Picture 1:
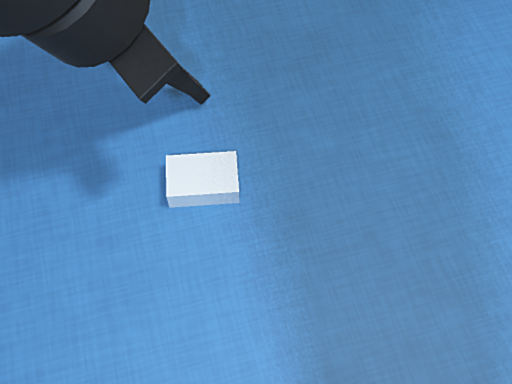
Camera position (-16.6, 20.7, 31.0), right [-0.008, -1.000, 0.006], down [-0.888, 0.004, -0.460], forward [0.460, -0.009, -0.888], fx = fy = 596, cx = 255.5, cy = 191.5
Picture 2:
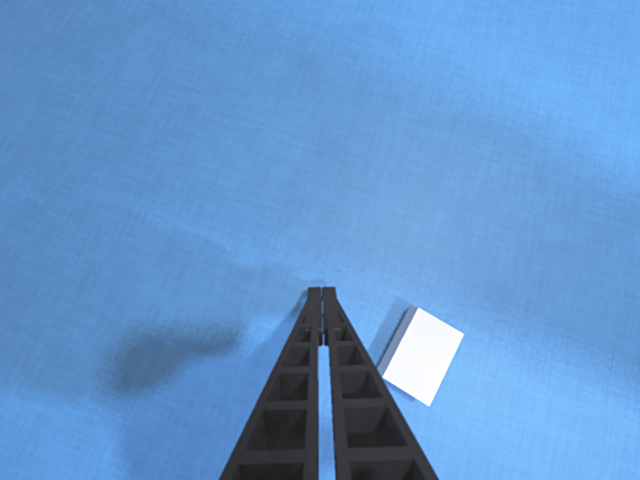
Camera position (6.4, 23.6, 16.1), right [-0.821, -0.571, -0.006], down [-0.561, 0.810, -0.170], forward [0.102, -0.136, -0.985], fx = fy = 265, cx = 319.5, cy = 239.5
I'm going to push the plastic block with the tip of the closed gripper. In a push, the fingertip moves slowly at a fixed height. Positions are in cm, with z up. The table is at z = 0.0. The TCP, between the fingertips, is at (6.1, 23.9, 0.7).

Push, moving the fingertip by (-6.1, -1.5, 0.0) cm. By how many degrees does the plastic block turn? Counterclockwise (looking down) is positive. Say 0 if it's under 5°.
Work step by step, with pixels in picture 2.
The push goes from (321, 293) to (428, 335).
In picture 2, it goes mostly right.
The center of mass is at (419, 352).
The push's line passes above the center of mass.
Pushing right, above the center of mass, turns it clockwise.
Answer: -46
